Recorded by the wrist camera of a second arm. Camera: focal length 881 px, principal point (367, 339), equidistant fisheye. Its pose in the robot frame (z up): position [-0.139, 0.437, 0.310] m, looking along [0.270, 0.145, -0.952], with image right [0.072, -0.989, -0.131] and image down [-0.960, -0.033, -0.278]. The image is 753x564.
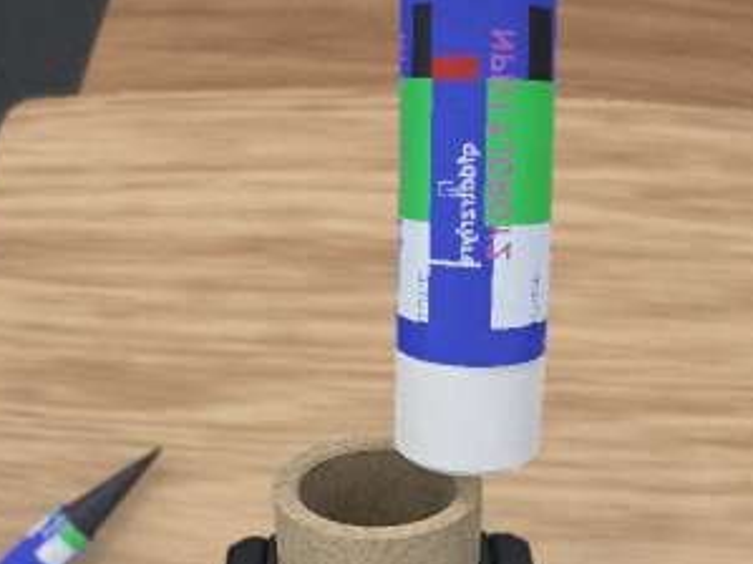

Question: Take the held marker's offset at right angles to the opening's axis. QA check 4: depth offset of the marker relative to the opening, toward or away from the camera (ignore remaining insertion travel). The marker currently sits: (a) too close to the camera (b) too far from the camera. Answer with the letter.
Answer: b
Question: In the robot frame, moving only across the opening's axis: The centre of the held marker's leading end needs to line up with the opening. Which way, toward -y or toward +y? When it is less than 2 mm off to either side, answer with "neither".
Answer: +y
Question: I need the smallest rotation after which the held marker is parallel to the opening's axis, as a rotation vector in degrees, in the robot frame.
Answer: [0, -6, 0]
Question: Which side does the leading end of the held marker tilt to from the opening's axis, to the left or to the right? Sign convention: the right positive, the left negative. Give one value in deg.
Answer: -1
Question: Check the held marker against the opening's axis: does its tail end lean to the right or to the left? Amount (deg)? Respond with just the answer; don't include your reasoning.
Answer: 1° right
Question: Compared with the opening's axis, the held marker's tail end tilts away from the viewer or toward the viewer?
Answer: Away
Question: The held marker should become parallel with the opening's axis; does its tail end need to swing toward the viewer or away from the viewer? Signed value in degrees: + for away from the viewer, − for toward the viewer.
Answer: -6
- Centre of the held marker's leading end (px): (466, 450)
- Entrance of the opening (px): (377, 482)
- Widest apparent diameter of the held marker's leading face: 126 px
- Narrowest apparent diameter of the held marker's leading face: 47 px
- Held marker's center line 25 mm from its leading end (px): (473, 253)
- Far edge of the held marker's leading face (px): (463, 428)
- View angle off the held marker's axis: 68°
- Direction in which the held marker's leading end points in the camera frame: [-0.01, 0.97, 0.25]
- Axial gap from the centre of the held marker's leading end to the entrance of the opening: 3.6 mm
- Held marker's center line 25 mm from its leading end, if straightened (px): (471, 257)
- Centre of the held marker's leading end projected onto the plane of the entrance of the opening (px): (465, 475)
